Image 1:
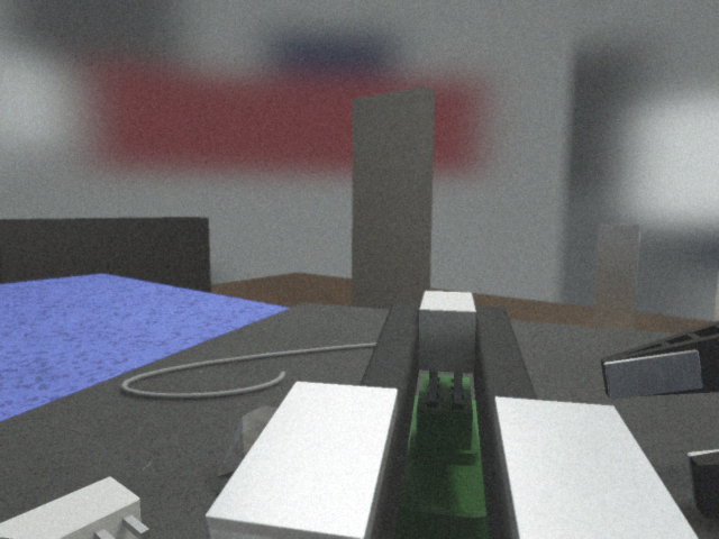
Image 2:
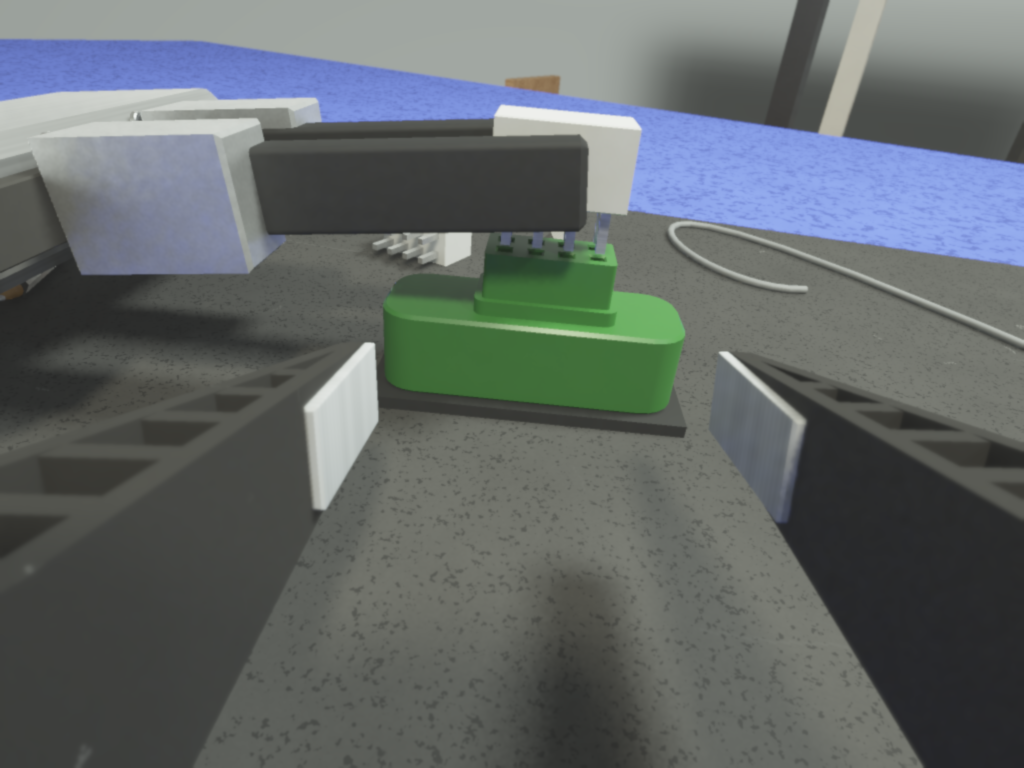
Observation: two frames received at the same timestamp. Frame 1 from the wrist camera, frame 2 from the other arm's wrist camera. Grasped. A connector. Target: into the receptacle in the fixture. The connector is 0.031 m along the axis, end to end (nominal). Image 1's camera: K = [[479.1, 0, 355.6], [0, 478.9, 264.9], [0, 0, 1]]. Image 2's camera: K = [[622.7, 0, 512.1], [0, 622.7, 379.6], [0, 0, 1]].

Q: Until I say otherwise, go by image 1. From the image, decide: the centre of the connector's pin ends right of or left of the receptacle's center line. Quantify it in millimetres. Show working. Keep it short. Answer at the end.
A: Leading end at [445, 387], receptacle at [445, 391]
Gap along the axis ≈ 1.6 mm
Pushed straight in, it lands at [445, 391]
Its miss has a component of 0.4 px right
Scale that way ≈ 2.94 px/mm
Offset = 0.4 / 2.94 = 0.1 mm
Answer: 0.1 mm right
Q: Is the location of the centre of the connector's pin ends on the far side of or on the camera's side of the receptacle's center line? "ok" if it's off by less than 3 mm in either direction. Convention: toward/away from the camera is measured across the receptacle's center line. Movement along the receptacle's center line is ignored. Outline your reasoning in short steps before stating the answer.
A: Image 1: leading end at [445, 387], receptacle at [445, 391]
Image 2: leading end at [552, 243], receptacle at [551, 248]
Let g be the gap along the axis, d the offset away from image 1's camera, and s the offset to the right in image 1
s ≈ 0.1 mm
In image 1 it looks 1.5 mm out along the axis: 0.93 g + 0.36 d = 1.5
In image 2 it looks 0.2 mm across the axis (right is positive): 1.0 d + 0.03 s = 0.2
Solving: g = 1.5 mm, d = 0.2 mm
Answer: ok
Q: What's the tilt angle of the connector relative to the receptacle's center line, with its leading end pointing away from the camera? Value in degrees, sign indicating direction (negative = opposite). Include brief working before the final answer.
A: Leading end at [445, 387]
30 mm back along its center line: [447, 301]
If it were straight, that would be at [447, 301]
The difference has a component of 0.0 px away from the camera
At about 0.56 px/mm, that's 0.0 / 0.56 = 0.0 mm
Its rear end leans asin(0.0 / 30) = 0° that way
Answer: 0
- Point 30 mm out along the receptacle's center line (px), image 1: [447, 306]
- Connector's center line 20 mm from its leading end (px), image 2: [562, 163]
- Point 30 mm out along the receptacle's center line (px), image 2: [565, 126]
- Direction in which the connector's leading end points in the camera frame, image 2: [-0.08, 0.86, 0.51]
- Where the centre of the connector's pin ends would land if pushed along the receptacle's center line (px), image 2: [552, 248]
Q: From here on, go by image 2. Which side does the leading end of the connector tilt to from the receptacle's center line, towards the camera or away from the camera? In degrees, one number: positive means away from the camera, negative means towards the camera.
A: 0
